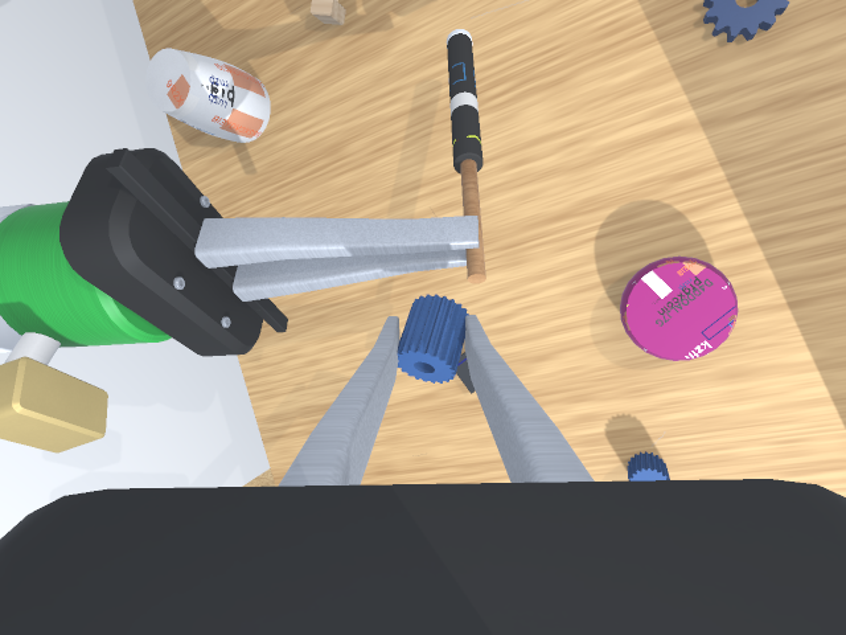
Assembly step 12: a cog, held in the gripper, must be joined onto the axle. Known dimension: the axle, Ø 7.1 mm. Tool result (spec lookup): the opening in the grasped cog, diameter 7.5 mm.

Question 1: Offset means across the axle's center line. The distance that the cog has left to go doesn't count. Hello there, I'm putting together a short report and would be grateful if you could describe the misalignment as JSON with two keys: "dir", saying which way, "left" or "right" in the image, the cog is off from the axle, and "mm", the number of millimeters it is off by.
{"dir": "left", "mm": 14.2}
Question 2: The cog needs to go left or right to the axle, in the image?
Right
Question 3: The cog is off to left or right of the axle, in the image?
Left
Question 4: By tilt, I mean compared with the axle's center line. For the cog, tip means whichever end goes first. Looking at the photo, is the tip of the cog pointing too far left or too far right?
It's pointing too far right.
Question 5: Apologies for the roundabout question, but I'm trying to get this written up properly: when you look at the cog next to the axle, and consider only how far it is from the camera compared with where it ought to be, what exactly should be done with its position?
Move it farther from the camera
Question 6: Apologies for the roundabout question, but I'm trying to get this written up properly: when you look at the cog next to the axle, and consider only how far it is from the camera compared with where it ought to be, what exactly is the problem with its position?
It's too close to the camera
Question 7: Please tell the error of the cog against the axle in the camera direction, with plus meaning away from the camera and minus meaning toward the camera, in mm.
-2.4 mm
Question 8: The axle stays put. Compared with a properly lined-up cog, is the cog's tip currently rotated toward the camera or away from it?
The tip is rotated 7° away from the camera.
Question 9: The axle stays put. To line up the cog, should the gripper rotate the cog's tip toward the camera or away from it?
Rotate the tip 7° toward the camera.
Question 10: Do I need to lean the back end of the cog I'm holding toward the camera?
No.
